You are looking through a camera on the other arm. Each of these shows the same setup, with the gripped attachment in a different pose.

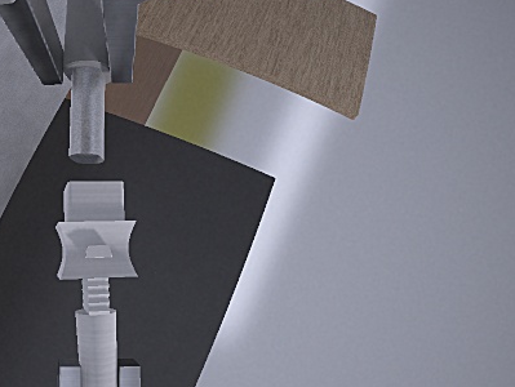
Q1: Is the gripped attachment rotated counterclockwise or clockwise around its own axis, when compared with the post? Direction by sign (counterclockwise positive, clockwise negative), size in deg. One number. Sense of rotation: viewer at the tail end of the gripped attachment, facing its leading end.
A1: -20

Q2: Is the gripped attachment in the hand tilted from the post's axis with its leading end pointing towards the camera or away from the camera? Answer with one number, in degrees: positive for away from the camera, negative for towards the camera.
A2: -2

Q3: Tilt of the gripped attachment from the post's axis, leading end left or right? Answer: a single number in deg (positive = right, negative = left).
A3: -2

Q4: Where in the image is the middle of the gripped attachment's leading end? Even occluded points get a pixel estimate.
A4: (91, 186)

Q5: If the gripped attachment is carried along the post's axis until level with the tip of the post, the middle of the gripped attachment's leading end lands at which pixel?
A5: (92, 161)

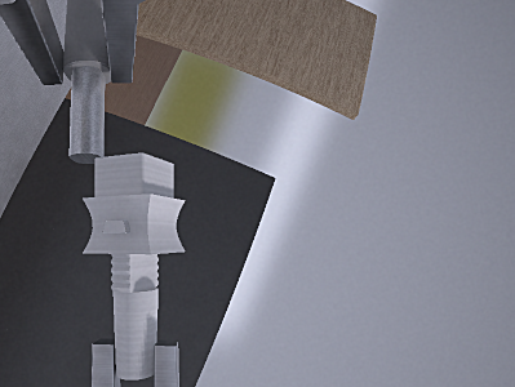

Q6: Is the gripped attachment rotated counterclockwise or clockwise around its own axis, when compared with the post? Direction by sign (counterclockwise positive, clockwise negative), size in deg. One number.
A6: +21

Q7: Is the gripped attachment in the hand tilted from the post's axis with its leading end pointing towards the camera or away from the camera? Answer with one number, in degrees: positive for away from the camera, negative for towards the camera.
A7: -3

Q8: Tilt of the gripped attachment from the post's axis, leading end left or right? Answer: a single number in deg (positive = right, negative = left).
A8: 0

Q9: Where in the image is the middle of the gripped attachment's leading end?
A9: (135, 160)

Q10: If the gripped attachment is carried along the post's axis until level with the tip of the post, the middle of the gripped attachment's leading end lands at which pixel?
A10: (135, 157)

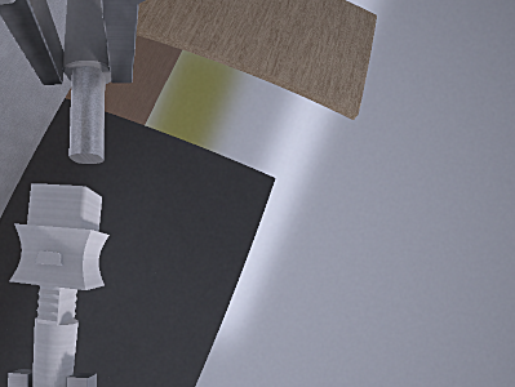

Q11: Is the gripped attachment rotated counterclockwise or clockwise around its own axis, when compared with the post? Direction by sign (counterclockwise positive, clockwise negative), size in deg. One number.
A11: 0

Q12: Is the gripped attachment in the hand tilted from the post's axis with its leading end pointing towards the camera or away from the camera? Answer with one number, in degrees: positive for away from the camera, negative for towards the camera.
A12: -2

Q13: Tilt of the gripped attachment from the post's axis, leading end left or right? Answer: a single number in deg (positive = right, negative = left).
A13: +5

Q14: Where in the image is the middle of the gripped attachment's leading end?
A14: (68, 190)

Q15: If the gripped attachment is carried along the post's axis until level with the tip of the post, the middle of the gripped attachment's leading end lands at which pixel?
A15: (69, 157)

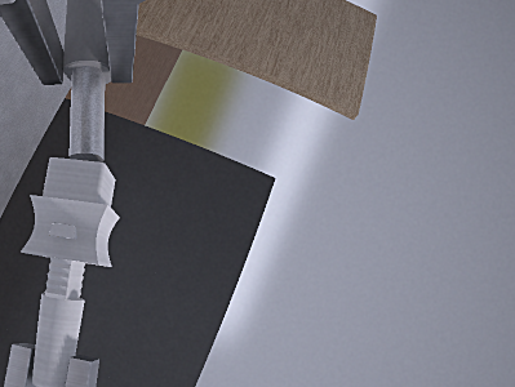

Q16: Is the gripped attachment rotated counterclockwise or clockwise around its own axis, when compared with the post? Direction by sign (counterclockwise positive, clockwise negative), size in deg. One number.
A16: -2

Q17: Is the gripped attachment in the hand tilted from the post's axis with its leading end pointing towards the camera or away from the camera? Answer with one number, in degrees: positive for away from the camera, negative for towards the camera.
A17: 0

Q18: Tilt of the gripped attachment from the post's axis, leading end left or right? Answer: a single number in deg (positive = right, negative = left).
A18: +9

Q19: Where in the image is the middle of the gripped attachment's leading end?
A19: (84, 168)

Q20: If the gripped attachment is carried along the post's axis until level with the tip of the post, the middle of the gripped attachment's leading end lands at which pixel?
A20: (84, 157)

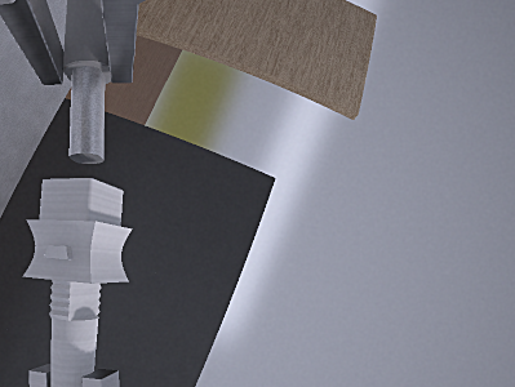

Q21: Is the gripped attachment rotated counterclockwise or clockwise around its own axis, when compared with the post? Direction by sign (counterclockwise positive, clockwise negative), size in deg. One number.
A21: +15

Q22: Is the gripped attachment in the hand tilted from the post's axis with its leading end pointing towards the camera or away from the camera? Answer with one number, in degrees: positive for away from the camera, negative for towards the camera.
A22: -1

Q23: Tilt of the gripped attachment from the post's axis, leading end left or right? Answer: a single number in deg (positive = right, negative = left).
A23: +4

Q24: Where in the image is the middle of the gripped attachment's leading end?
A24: (84, 184)

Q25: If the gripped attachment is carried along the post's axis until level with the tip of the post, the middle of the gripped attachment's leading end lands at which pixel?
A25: (84, 155)

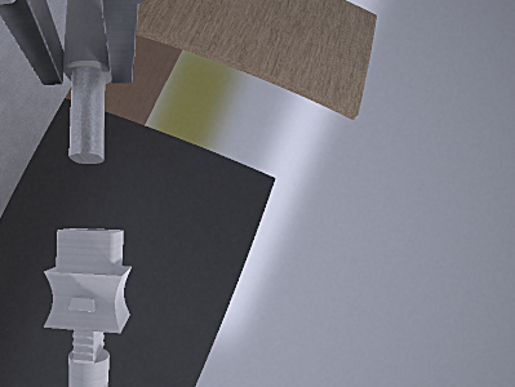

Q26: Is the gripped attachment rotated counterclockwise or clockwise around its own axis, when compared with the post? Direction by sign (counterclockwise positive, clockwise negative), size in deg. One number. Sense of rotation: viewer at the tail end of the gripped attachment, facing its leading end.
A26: -3

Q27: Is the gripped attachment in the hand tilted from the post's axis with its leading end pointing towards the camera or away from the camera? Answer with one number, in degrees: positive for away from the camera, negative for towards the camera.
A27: -6

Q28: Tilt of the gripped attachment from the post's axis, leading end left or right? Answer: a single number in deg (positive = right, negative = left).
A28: +2

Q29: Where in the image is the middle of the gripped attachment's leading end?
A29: (92, 229)

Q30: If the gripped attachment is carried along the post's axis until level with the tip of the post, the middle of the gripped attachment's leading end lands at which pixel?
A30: (93, 158)

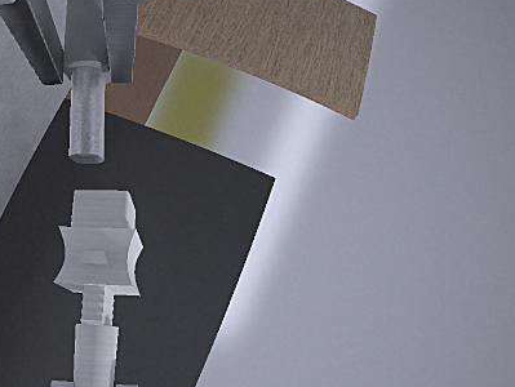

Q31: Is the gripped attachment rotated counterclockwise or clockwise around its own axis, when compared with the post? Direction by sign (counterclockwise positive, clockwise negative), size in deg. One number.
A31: -2

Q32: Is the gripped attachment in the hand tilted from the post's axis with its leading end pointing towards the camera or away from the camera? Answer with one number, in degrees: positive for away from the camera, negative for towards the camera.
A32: +10

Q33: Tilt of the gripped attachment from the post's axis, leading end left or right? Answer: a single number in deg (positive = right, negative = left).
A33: +4

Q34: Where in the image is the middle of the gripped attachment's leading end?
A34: (106, 201)

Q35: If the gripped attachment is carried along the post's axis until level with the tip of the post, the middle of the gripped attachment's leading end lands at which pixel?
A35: (107, 162)

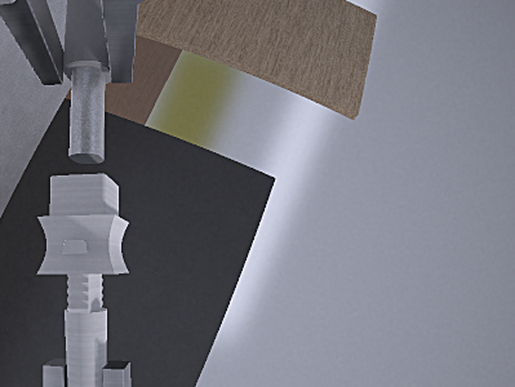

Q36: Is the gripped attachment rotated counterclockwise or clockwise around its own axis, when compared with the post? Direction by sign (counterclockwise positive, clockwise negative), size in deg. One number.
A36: 0

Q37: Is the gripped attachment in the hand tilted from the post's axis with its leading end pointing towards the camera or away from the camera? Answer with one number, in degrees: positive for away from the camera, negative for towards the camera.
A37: 0

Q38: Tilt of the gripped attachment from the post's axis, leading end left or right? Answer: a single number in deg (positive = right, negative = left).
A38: 0

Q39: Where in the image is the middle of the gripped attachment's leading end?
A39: (86, 181)

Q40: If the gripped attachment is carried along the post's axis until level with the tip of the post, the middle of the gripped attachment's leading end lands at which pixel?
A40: (86, 158)
